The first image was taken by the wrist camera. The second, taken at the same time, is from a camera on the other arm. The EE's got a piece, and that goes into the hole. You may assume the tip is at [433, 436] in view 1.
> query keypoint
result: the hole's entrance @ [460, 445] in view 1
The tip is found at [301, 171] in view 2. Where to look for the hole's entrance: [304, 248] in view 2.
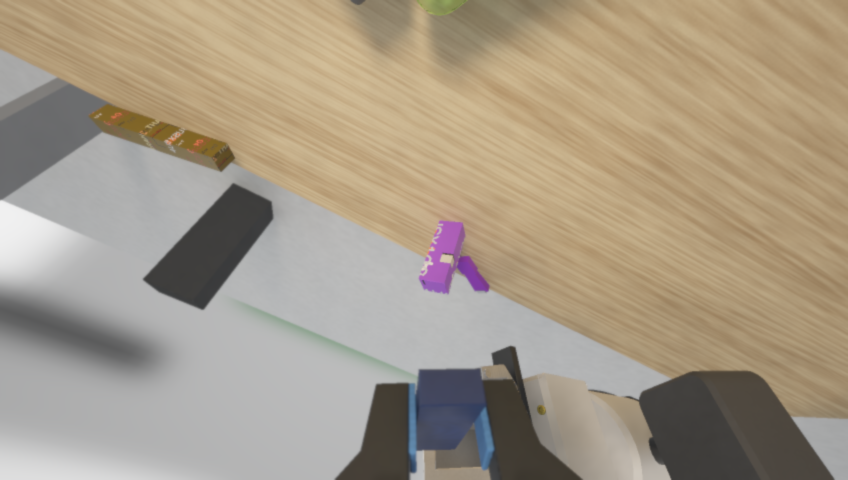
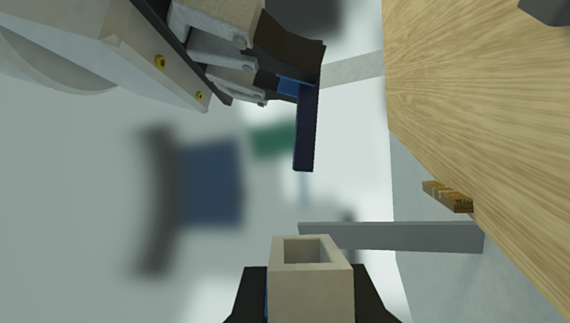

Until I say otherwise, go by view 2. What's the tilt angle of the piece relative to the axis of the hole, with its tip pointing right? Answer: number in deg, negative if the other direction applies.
-5
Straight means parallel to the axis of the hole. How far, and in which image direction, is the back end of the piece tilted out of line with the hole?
5° to the right
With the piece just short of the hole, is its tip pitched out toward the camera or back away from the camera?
Back away from the camera
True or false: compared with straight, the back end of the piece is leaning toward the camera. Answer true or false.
true
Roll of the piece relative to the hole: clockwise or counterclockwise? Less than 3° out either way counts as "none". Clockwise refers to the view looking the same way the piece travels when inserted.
none
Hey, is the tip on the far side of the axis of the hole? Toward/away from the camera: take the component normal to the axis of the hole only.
yes
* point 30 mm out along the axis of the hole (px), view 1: [469, 438]
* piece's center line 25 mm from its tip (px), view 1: [439, 419]
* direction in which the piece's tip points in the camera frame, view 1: [-0.06, 0.69, 0.72]
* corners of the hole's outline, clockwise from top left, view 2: [283, 238], [319, 238], [332, 261], [283, 263]
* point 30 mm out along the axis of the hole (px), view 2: [302, 170]
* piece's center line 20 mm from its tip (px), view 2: [305, 127]
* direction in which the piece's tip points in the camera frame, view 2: [-0.07, 1.00, 0.01]
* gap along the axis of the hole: 29.5 mm
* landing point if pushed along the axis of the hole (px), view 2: [303, 236]
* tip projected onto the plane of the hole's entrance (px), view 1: [430, 443]
